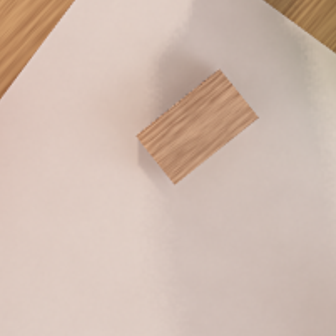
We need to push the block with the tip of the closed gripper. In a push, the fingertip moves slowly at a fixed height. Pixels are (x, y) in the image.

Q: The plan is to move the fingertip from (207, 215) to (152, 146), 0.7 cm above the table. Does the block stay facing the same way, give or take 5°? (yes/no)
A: no

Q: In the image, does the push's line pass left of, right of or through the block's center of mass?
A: Left of it

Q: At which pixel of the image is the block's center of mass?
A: (196, 126)

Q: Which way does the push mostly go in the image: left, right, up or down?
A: up
